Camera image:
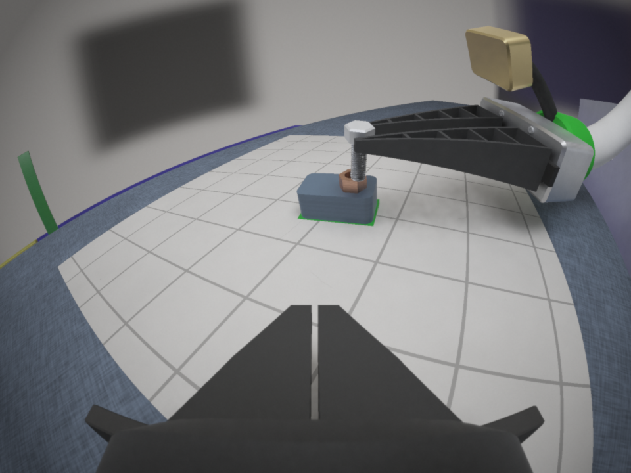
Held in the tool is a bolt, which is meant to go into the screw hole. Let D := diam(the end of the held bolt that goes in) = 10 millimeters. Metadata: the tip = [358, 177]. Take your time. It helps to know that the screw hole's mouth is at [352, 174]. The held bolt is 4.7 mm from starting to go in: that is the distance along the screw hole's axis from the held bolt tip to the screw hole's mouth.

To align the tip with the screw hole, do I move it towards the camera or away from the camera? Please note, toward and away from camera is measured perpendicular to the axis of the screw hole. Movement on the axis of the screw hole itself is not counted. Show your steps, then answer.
Tip at [358, 177], screw hole at [352, 174]
Gap along the axis ≈ 4.7 mm
Pushed straight in, it lands at [358, 183]
Its miss has a component of 9.2 px towards the camera
Scale that way ≈ 0.71 px/mm
Offset = 9.2 / 0.71 = 13.0 mm
Answer: Away
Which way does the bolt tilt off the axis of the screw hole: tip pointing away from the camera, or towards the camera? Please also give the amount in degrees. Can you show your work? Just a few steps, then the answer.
If it were straight, the bolt would be seen about 61° from end-on
It's seen about 56° from end-on
Its tail end leans 61 - 56 = 5° towards the camera, so its tip points away from the camera
Answer: 5 deg away
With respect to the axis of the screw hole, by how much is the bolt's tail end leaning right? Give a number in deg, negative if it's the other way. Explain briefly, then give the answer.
Tip at [358, 177]
30 mm back along its center line: [359, 136]
If it were straight, that would be at [355, 134]
The difference has a component of 3.8 px right
At about 1.68 px/mm, that's 3.8 / 1.68 = 2.3 mm
Its tail end leans asin(2.3 / 30) = 4° that way, so its tip points left
Answer: 4
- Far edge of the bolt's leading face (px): [357, 173]
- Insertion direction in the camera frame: [0.13, 0.75, 0.65]
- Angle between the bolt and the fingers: 92 deg
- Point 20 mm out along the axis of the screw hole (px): [350, 148]
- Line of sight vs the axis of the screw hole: 62 deg
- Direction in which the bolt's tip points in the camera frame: [0.07, 0.68, 0.73]
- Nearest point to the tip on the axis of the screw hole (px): [351, 168]
